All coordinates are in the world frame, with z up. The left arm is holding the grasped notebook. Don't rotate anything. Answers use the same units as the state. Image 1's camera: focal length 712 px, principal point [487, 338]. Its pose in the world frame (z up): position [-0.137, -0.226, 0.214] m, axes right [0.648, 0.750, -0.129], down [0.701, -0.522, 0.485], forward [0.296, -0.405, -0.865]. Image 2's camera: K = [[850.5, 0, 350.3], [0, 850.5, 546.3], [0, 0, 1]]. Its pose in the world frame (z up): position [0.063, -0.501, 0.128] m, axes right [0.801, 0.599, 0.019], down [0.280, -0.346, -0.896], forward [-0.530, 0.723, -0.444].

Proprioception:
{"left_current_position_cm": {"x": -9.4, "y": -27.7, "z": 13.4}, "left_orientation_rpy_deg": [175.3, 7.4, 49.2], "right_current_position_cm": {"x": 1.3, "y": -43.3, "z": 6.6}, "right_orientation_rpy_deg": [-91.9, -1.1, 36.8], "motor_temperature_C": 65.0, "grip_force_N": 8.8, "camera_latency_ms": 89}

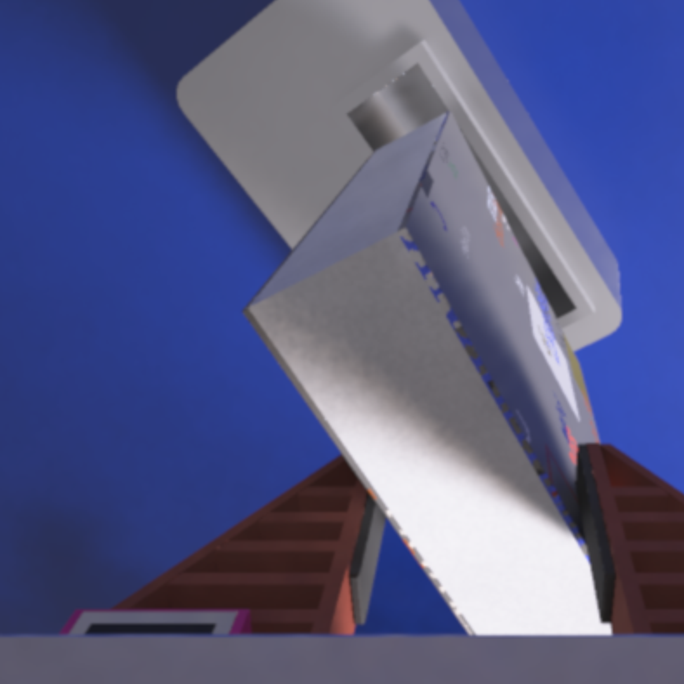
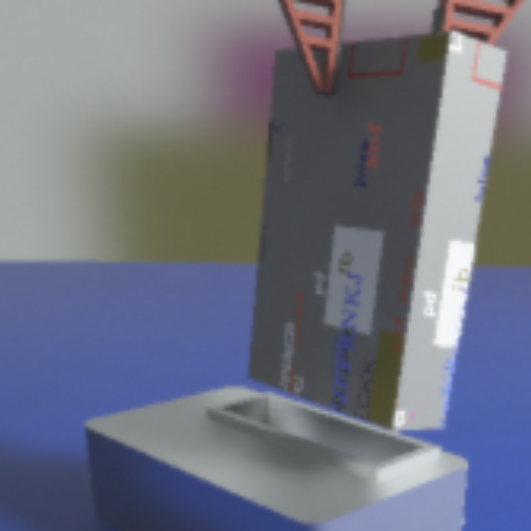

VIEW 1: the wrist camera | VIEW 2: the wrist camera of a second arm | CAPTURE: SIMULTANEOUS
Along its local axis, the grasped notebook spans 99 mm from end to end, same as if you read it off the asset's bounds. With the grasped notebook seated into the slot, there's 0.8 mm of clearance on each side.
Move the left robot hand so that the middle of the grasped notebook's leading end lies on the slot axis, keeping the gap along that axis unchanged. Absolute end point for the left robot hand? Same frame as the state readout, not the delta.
{"x": -10.4, "y": -27.5, "z": 13.4}

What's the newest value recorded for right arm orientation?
[-91.9, -1.1, 36.8]
